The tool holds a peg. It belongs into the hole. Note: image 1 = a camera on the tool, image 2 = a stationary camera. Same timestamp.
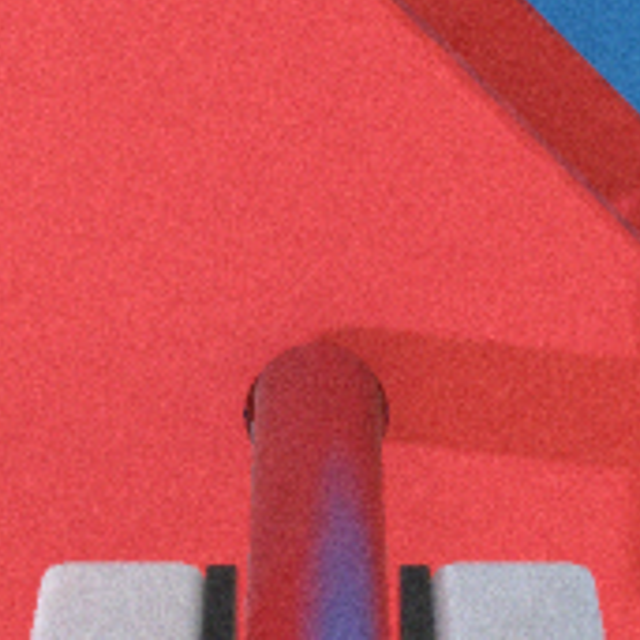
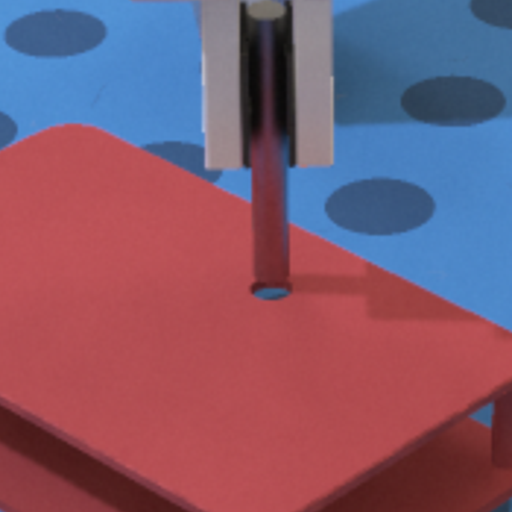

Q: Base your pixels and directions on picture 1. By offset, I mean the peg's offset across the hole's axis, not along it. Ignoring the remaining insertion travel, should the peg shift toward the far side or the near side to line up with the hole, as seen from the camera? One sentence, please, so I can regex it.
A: It should shift toward the far side.

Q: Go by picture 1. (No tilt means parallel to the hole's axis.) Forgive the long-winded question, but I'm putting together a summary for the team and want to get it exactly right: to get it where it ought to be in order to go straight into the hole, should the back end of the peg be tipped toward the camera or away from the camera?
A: Toward

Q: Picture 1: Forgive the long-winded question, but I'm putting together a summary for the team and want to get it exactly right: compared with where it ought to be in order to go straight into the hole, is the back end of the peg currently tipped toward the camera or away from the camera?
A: Away
